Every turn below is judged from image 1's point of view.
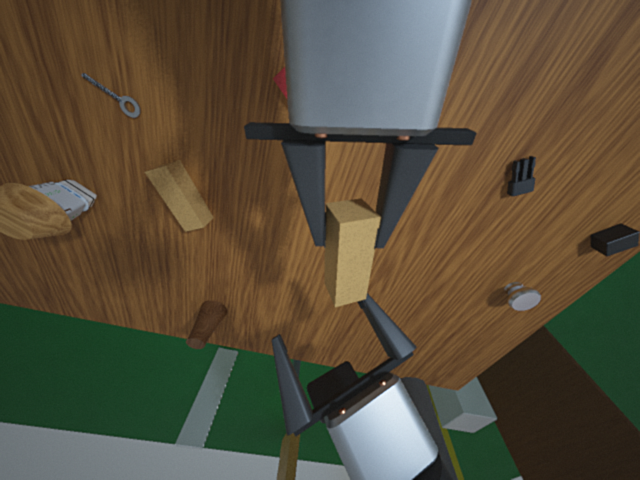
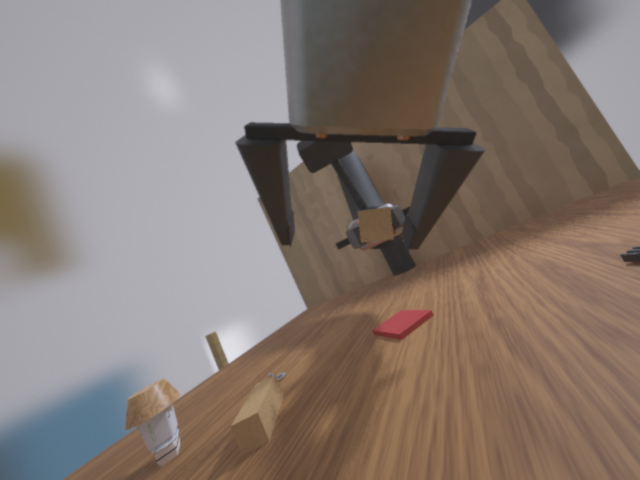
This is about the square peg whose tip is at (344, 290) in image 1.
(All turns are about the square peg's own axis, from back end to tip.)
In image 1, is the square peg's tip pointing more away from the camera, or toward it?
Away

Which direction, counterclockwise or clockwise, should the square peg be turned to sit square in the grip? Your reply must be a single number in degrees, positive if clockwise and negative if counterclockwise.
20

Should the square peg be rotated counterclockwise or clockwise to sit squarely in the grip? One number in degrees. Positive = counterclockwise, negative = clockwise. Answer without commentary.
-20
